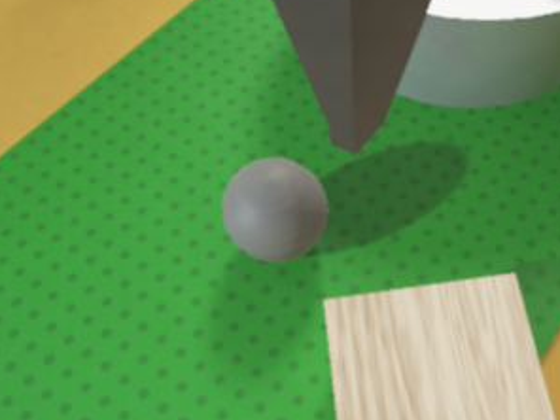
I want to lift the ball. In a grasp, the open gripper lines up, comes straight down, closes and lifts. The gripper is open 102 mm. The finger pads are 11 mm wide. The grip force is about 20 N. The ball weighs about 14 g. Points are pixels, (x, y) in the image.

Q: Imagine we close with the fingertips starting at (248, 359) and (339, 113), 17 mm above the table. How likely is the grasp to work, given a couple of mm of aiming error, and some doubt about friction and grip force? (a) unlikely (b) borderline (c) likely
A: b
